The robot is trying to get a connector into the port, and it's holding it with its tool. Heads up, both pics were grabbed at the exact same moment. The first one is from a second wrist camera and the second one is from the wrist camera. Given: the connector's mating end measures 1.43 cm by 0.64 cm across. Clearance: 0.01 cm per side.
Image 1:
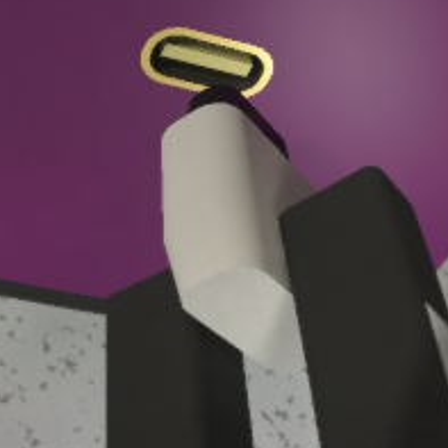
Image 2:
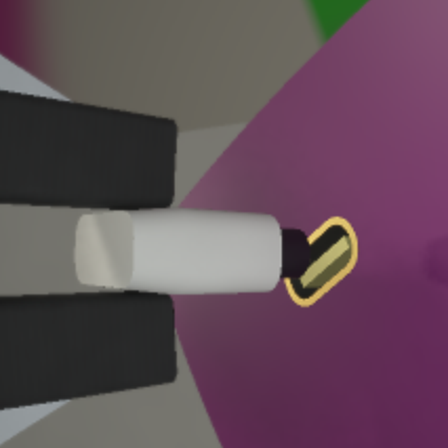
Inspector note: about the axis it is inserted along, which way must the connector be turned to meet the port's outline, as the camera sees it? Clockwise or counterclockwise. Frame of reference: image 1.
counterclockwise

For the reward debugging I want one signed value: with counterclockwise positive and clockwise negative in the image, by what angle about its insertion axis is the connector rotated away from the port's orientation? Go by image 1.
-32°

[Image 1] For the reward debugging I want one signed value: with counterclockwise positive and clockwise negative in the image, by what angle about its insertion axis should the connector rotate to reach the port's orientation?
32°

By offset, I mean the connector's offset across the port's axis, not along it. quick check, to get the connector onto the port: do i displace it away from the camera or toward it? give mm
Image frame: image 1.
toward the camera, 1.3 mm

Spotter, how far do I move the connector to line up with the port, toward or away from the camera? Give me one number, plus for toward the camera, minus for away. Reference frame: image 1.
+1.3 mm

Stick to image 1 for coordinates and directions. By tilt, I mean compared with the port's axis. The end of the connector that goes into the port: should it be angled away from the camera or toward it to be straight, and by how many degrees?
Toward the camera, 4°

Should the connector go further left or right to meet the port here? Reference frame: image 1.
left
